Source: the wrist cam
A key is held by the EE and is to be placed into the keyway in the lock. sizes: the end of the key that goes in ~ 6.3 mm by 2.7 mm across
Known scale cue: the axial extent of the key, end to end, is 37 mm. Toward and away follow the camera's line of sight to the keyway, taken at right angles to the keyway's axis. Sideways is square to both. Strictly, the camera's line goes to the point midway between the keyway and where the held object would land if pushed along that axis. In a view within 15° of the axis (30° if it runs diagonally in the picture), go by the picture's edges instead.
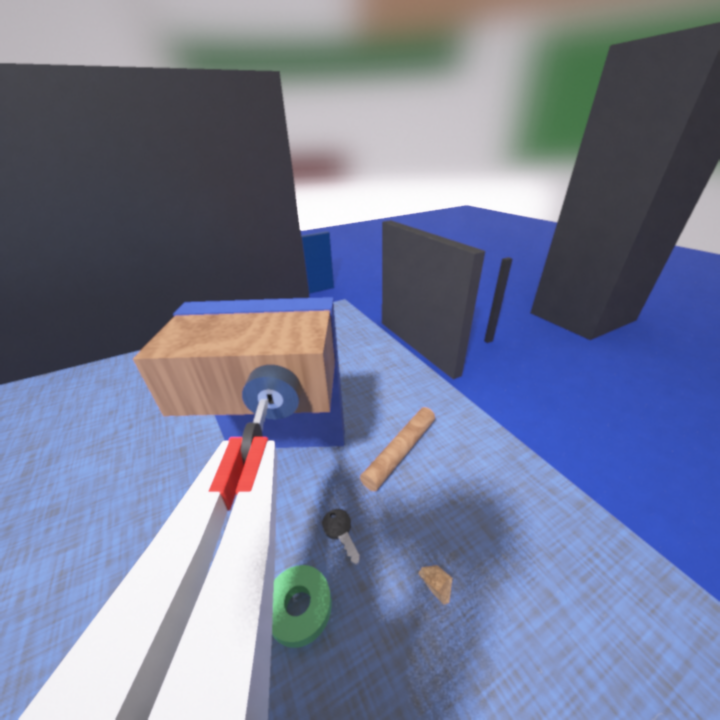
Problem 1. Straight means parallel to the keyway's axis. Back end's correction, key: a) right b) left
b
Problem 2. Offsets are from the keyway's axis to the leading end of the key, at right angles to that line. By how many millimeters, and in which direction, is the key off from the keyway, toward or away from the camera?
1.2 mm toward the camera
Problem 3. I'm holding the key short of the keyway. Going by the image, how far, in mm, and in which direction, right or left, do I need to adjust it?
2.2 mm, right
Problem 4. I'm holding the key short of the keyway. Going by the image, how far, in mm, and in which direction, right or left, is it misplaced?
2.2 mm, left
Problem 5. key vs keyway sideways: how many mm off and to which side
2.2 mm, left
